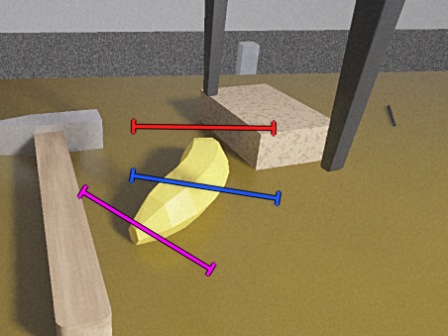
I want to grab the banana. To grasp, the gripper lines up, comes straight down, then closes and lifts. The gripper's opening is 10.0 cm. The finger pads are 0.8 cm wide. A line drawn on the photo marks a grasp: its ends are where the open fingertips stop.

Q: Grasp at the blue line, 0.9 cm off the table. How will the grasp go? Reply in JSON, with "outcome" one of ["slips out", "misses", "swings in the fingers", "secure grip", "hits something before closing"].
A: {"outcome": "secure grip"}
